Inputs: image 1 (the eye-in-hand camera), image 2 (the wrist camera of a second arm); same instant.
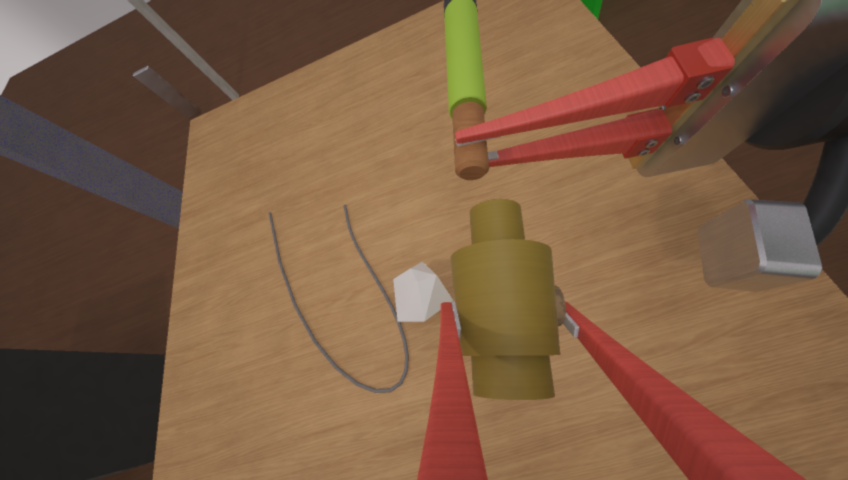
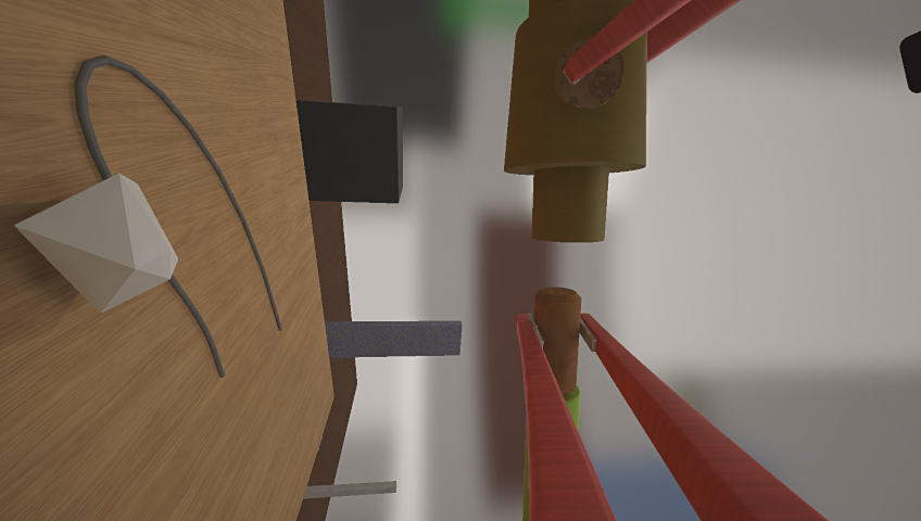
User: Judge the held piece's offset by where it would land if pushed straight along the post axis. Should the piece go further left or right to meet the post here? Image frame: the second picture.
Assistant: left
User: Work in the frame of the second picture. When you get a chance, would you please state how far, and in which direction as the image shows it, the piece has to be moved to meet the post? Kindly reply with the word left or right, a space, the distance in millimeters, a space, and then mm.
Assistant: left 2.1 mm
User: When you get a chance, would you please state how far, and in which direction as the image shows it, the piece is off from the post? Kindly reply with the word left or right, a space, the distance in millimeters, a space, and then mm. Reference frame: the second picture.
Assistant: right 2.1 mm
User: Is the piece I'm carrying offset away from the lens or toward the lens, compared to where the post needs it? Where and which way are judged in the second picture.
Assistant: It's offset toward the lens.
